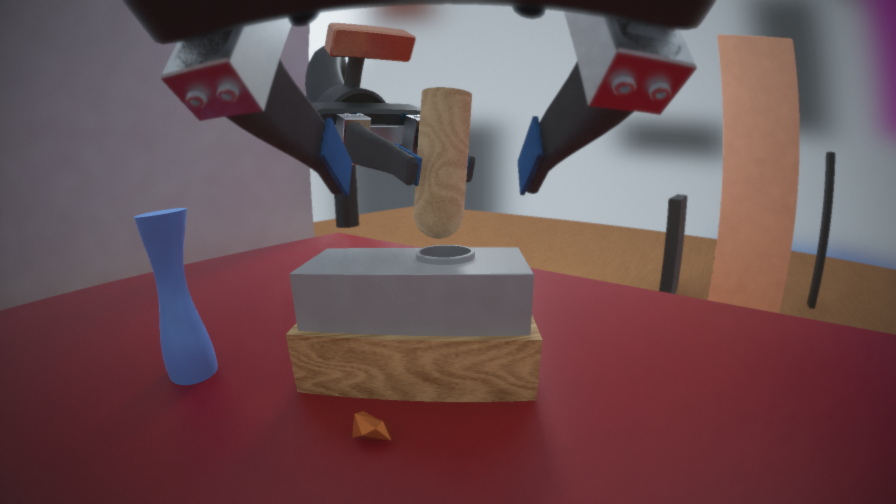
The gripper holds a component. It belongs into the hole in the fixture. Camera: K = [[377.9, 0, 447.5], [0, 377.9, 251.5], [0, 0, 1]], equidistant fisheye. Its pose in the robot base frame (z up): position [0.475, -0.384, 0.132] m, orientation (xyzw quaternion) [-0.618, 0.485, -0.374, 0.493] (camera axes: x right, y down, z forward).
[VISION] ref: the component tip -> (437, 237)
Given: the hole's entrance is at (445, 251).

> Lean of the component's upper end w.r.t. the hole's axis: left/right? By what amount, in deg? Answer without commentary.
Right, 5 degrees

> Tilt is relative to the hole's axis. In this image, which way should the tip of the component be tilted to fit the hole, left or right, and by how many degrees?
Right, 5 degrees

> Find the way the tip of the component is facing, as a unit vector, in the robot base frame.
[-0.05, 0.07, -1.00]

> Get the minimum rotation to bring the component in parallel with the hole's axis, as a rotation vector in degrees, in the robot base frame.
[-4, -3, 0]

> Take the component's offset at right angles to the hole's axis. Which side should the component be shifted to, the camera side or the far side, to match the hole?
The camera side, 5.5 mm.

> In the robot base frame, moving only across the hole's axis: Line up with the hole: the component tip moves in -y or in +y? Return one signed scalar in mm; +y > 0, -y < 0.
-5.3

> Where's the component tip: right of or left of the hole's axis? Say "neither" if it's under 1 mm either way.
Left

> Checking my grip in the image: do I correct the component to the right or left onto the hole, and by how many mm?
Right, 3.9 mm

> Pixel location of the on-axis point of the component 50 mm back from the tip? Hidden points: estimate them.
(443, 137)

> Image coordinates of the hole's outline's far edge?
(444, 245)

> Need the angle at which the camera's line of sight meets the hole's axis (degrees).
77 degrees

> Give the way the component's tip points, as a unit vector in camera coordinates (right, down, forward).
[-0.07, 0.98, 0.20]

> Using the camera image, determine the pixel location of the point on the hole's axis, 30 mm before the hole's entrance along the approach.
(444, 189)

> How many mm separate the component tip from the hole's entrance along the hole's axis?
5.5 mm

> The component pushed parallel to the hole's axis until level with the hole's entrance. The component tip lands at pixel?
(437, 248)

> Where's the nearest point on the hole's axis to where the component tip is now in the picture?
(444, 240)
